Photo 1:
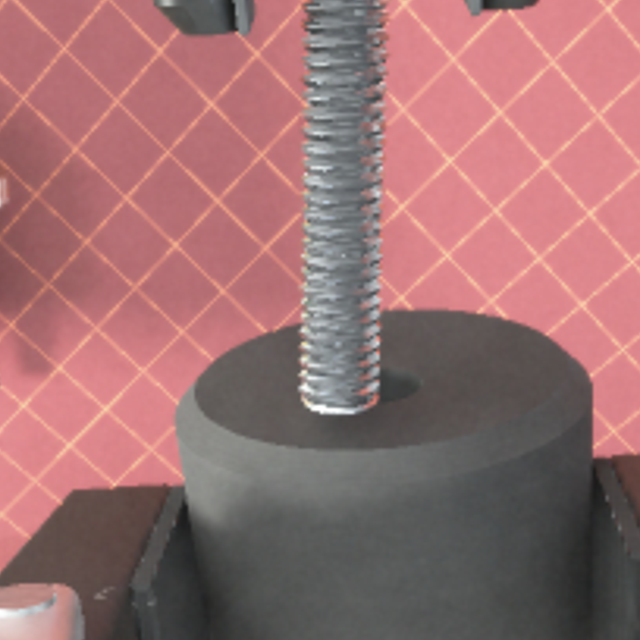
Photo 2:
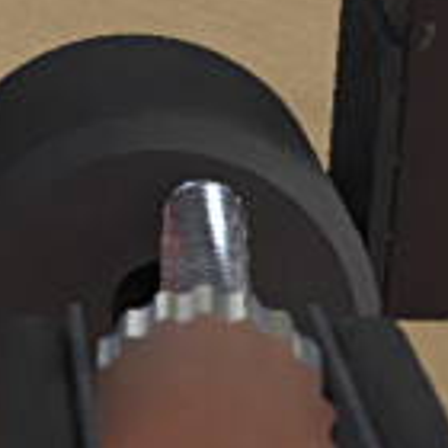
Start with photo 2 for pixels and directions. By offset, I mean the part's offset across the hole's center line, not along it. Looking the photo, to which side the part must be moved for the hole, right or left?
Left
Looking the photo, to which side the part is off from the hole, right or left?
Right
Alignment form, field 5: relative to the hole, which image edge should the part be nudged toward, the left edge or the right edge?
Left edge
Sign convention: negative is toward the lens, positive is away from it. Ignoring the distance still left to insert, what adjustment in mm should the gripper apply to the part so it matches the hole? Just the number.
6.9
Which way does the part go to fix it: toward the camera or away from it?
Away from the camera, 6.9 mm.
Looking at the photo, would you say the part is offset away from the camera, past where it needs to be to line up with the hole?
No
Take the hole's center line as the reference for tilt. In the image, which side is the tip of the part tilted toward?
Right
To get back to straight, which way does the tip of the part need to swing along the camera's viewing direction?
Toward the camera
